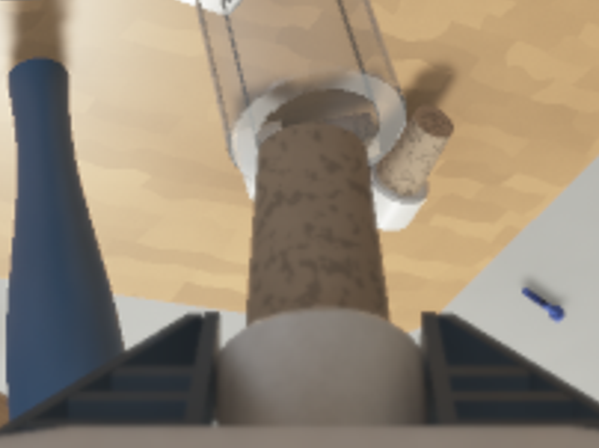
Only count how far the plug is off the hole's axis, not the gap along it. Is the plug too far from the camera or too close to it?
Too close to the camera, by 4.4 mm.
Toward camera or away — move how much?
4.4 mm away from the camera.
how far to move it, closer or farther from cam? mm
farther, 4.4 mm
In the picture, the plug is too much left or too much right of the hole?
Too much left
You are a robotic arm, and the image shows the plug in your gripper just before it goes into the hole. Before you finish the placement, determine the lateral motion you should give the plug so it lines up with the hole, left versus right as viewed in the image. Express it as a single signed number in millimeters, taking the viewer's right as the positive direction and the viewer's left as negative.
+1.5 mm
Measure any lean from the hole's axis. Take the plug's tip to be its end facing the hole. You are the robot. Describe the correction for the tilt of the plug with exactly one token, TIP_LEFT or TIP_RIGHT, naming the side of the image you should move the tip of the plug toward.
TIP_LEFT
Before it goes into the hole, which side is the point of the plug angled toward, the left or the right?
It's angled toward the right.
